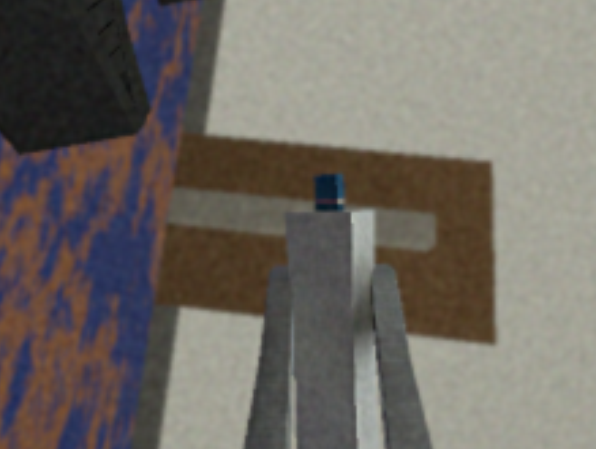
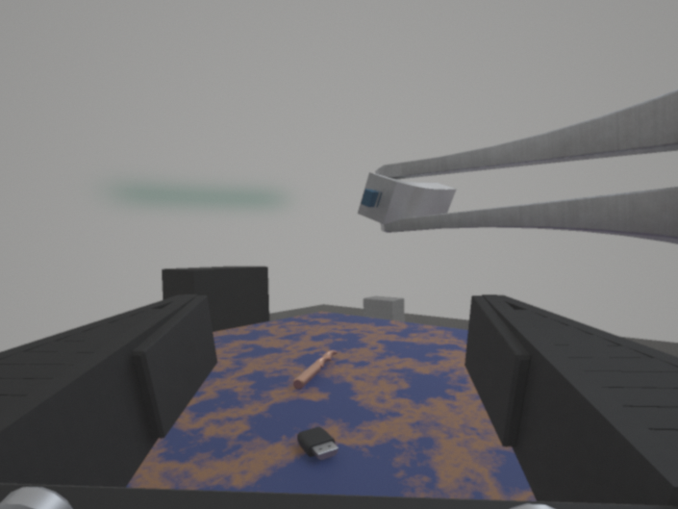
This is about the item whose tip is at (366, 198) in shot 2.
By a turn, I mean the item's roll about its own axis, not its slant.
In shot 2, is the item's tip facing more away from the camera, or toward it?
Toward
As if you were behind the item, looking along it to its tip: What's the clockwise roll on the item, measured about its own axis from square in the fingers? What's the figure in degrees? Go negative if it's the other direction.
-26
